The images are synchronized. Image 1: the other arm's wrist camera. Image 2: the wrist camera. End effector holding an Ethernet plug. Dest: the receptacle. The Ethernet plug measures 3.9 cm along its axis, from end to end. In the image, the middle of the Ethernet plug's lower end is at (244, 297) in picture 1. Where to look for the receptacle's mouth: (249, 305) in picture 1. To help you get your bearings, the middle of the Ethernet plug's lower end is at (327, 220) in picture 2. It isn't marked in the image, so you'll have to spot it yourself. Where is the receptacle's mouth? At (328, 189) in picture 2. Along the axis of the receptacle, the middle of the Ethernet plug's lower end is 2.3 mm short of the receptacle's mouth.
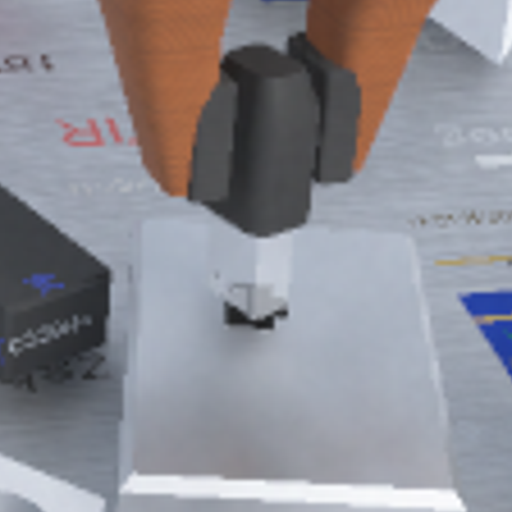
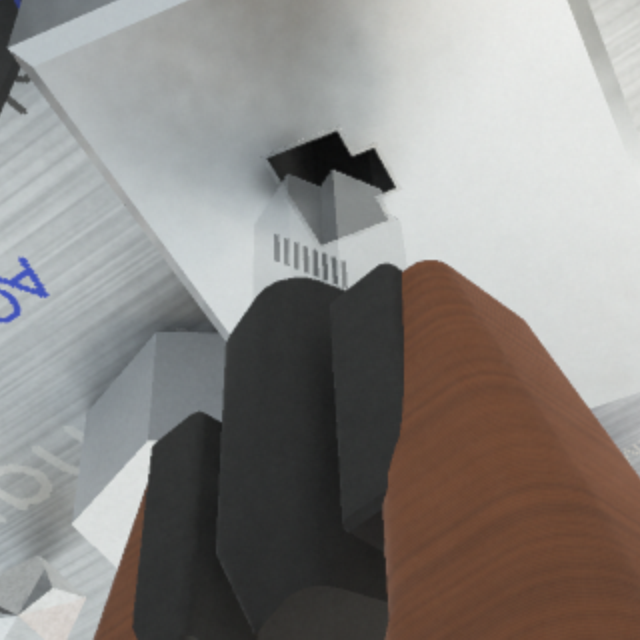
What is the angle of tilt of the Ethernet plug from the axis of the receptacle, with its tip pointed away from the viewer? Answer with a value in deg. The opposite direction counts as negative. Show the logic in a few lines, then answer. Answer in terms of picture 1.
If it were straight, the Ethernet plug would be seen about 57° from end-on
It's seen about 59° from end-on
Its back end leans 59 - 57 = 2° away from the viewer, so its tip points toward the viewer
So: -2
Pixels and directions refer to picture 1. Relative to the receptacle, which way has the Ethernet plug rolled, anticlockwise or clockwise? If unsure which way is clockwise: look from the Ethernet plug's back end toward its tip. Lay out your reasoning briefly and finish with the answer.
Across its tip, its midline runs from (221, 305) to (267, 290)
Matched to the receptacle, that would run from (215, 296) to (274, 299)
So it's rolled about 37° anticlockwise
So: Anticlockwise
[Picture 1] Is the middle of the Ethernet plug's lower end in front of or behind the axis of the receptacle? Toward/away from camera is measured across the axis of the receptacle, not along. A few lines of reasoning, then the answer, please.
Picture 1: tip at (244, 297), receptacle at (249, 305)
Picture 2: tip at (327, 220), receptacle at (328, 189)
Let g be the gap along the axis, d the offset away from picture 1's camera, and s the offset to the right in picture 1
s ≈ -0.8 mm
In picture 1 it looks 1.1 mm out along the axis: 0.84 g + 0.55 d = 1.1
In picture 2 it looks 2.7 mm out along the axis: 0.66 g - 0.73 d - 0.19 s = 2.7
Solving: g = 2.3 mm, d = -1.4 mm
So: In front
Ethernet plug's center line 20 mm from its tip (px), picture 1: (255, 180)
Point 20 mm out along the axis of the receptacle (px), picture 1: (261, 191)
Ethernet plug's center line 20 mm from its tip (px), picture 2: (338, 392)
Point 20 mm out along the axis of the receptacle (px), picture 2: (346, 359)
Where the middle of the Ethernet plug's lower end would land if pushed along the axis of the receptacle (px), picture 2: (325, 203)
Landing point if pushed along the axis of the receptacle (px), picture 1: (243, 310)
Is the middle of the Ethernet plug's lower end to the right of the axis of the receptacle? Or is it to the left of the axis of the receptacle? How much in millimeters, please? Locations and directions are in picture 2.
0.4 mm left
